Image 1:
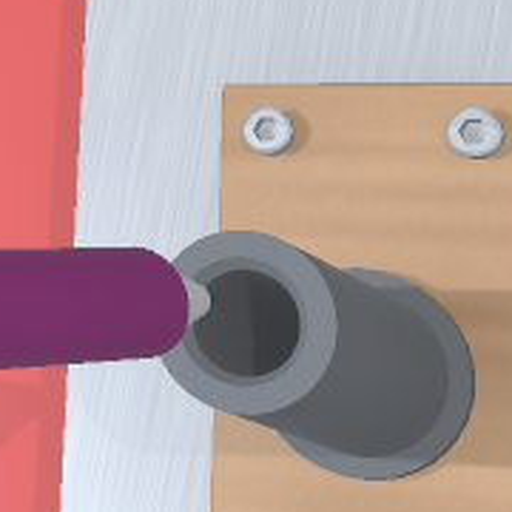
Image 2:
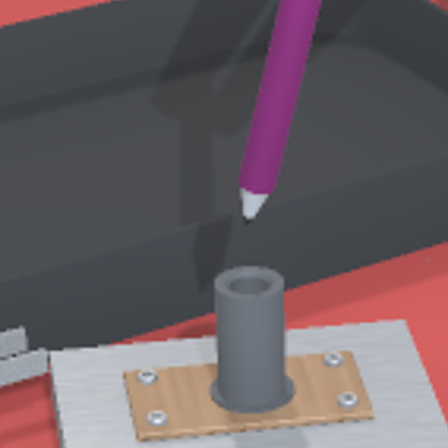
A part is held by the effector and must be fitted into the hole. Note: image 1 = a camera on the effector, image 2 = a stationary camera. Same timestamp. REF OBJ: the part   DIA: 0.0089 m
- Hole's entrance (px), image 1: (241, 320)
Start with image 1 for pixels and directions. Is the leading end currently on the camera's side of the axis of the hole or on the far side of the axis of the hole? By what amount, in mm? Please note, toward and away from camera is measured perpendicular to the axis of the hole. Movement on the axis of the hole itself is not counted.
3.1 mm to the camera's side
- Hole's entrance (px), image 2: (249, 282)
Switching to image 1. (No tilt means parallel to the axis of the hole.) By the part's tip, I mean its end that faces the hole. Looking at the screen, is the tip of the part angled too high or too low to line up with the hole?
Too high
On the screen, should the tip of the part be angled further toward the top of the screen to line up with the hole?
No
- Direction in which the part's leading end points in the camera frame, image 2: [-0.25, 0.77, 0.59]
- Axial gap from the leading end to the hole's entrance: 13.9 mm
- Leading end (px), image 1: (213, 298)
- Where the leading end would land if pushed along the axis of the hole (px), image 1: (277, 326)
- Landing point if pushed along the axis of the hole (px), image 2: (248, 276)
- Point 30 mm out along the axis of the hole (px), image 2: (245, 168)
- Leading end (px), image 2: (246, 224)
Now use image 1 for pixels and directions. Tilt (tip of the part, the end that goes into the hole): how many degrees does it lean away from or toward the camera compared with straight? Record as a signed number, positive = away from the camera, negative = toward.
-3°
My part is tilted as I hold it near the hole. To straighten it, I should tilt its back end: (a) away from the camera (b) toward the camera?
b
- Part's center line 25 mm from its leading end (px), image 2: (268, 135)
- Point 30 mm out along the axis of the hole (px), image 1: (93, 256)
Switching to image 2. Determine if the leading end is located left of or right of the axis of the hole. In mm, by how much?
0.1 mm left
